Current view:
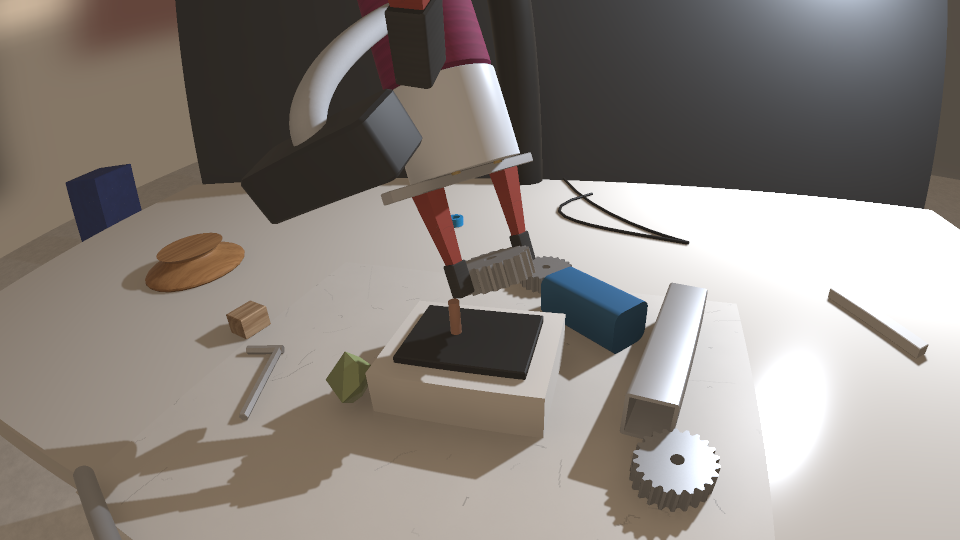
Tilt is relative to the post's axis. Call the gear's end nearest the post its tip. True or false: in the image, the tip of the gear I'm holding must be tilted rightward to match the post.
False
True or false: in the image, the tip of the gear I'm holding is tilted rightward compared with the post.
True
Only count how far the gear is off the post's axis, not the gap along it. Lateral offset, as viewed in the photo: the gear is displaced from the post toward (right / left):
Right
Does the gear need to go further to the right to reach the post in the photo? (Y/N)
N
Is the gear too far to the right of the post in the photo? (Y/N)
Y
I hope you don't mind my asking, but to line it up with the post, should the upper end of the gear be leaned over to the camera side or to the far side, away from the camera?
Camera side
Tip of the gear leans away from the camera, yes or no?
No
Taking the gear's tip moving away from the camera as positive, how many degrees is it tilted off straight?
-15°
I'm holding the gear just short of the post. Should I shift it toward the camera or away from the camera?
I should shift it away from the camera.
